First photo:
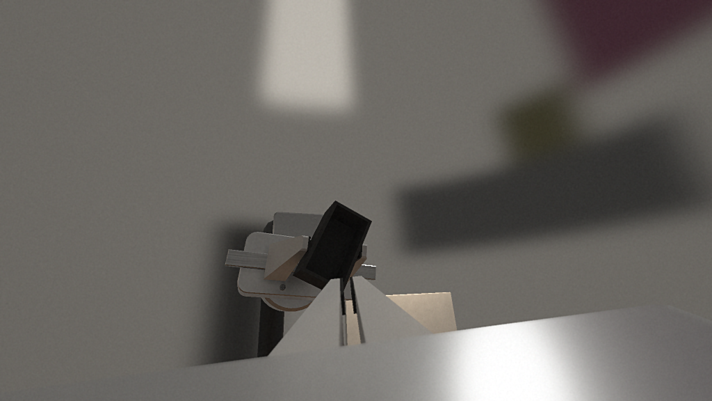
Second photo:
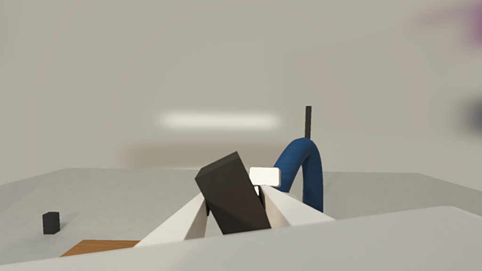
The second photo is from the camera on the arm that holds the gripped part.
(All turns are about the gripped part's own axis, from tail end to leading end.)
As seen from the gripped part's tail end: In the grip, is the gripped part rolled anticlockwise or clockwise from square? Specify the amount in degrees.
20 deg anticlockwise

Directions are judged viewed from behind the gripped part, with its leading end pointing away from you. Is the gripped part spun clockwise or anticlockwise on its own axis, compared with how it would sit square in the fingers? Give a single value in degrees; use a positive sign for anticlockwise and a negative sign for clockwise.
20

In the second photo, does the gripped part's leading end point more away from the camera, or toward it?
Away

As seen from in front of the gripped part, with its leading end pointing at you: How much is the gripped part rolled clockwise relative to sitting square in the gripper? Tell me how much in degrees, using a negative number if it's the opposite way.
20
